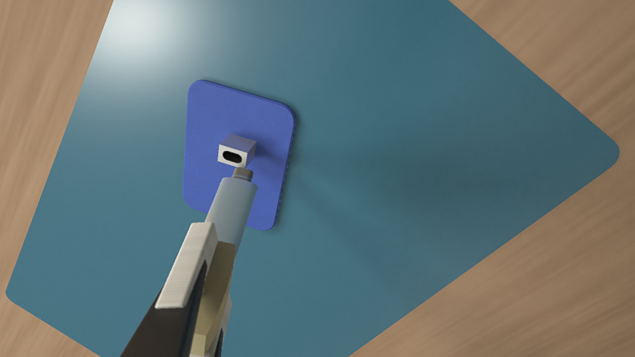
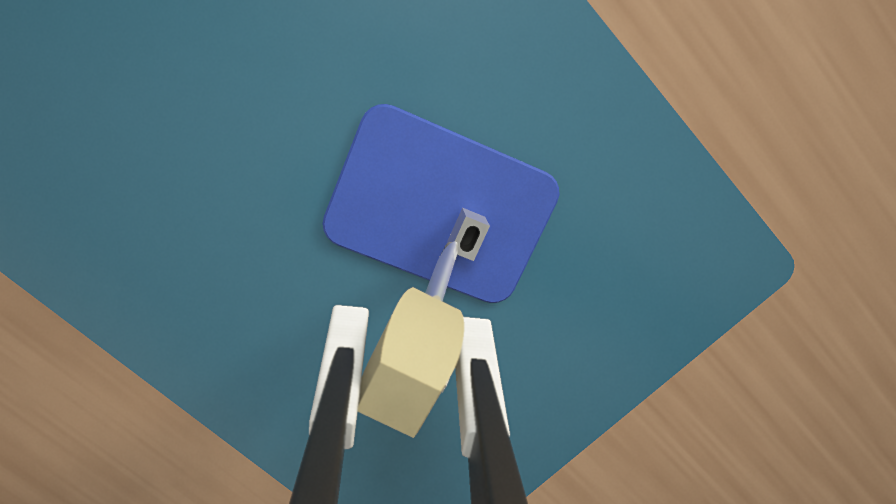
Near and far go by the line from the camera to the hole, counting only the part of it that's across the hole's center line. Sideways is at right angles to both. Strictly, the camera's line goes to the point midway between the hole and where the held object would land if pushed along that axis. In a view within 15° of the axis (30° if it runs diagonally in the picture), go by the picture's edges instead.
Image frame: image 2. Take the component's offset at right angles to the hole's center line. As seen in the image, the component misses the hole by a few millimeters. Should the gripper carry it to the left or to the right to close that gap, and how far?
To the right, 8 mm
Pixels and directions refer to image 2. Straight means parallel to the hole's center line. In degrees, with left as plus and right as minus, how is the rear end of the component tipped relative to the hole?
+12°
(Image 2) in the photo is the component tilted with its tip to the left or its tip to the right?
right
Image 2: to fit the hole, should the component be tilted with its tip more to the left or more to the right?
left
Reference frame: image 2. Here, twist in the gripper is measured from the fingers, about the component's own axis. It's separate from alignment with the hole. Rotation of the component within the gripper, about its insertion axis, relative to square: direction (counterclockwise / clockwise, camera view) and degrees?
clockwise, 17°
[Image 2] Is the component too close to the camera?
No.
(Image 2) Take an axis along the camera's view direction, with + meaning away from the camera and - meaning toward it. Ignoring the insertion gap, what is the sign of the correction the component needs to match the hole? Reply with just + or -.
-
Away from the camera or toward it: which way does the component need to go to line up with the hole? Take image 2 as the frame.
toward
